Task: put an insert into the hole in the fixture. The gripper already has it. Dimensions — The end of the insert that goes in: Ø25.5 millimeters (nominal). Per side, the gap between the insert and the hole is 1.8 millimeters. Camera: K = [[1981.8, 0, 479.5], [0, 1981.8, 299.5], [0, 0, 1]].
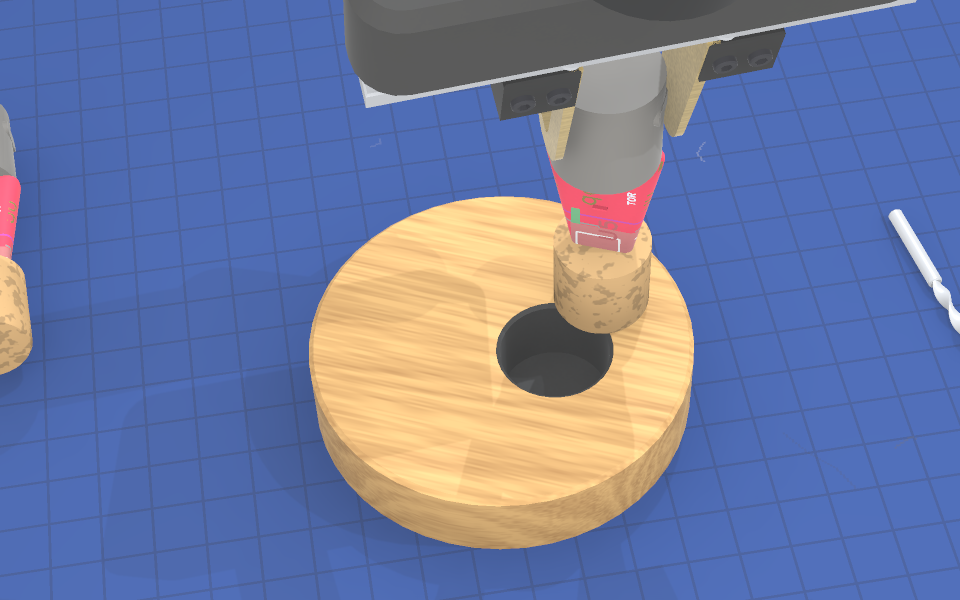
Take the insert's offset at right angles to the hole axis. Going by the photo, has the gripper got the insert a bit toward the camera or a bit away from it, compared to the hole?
A bit away from the camera, 16.2 mm.
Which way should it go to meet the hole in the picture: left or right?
Left
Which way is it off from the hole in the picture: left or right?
Right
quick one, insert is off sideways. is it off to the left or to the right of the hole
to the right
